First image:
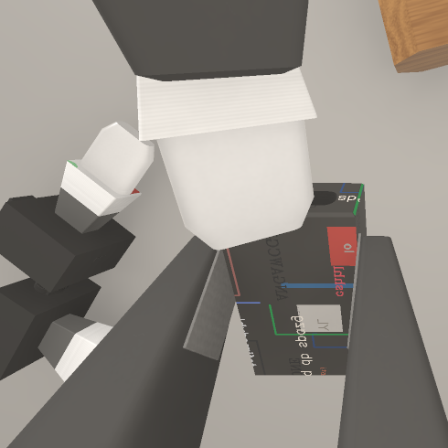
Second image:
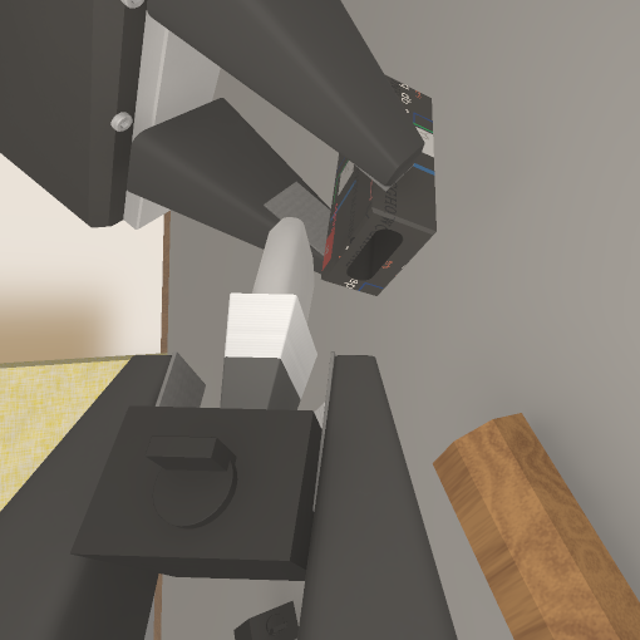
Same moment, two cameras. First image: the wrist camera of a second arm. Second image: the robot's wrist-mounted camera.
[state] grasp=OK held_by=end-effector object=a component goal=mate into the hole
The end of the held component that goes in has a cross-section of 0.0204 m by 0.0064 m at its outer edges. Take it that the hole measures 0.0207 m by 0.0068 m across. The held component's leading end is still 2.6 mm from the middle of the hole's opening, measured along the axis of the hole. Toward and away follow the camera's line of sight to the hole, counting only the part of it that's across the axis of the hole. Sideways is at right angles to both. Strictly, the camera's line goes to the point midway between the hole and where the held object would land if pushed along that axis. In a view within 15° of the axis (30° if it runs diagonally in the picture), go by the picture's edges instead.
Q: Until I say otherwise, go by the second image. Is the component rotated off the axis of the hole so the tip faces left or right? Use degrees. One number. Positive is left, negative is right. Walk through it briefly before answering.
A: Tip at [297, 241]
50 mm back along its center line: [238, 496]
If it were straight, that would be at [248, 497]
The difference has a component of 9.5 px left
At about 6.91 px/mm, that's 9.5 / 6.91 = 1.4 mm
Its rear end leans asin(1.4 / 50) = 2° that way, so its tip points right
Answer: -2
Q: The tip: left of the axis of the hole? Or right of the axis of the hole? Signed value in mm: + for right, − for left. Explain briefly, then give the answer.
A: Tip at [297, 241], hole at [373, 256]
Gap along the axis ≈ 2.6 mm
Pushed straight in, it lands at [299, 232]
Its miss has a component of 76.5 px left
Scale that way ≈ 4.52 px/mm
Offset = 76.5 / 4.52 = 16.9 mm
Answer: -16.9
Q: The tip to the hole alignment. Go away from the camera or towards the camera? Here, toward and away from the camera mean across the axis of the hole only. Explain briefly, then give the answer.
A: The second image: tip at [297, 241], hole at [373, 256]
The first image: tip at [258, 232], hole at [291, 197]
Let g be the gap along the axis, d the offset away from the second image's camera, and s the offset to the right in the second image
s ≈ -16.9 mm
In the second image it looks -2.1 mm out along the axis: 0.79 g + 0.61 d + 0.06 s = -2.1
In the first image it looks -6.2 mm across the axis (right is positive): 1.0 d + 0.06 s = -6.2
Solving: g = 2.6 mm, d = -5.2 mm
Answer: Away
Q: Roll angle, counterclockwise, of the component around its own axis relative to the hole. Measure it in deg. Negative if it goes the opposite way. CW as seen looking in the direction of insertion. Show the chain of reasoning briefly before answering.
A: Across its tip, its midline runs from [286, 241] to [308, 241]
Matched to the hole, that would run from [286, 237] to [308, 245]
So it's rolled about 29° counterclockwise
Answer: 29
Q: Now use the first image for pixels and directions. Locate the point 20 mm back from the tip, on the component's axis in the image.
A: [235, 124]
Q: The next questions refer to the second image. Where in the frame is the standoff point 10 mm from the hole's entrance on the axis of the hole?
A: [371, 292]
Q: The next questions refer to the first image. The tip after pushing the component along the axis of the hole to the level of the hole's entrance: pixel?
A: [261, 244]
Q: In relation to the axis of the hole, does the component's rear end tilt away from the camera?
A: No
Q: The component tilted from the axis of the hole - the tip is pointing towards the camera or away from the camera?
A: Away
